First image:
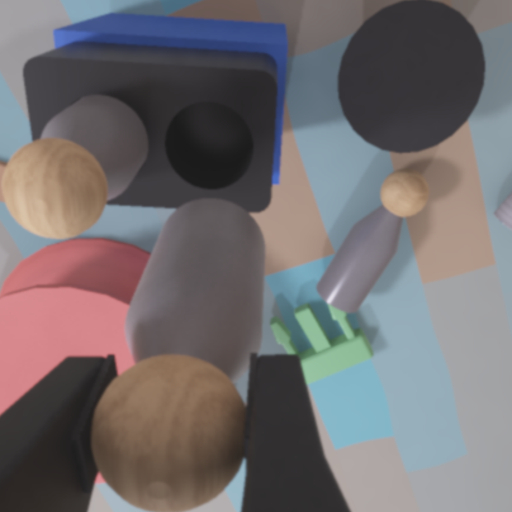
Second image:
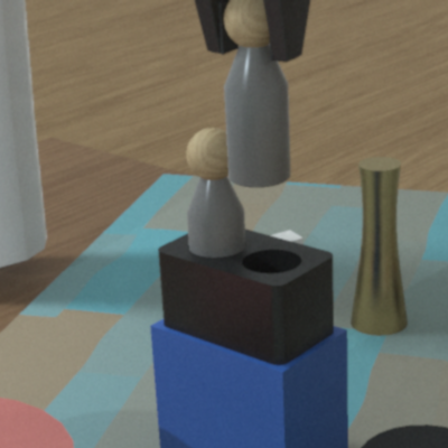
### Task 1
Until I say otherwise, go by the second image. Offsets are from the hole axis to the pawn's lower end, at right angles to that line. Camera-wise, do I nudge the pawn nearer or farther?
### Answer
farther

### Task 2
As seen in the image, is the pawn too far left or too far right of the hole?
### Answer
Too far left

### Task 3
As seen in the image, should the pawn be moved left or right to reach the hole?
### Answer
Right
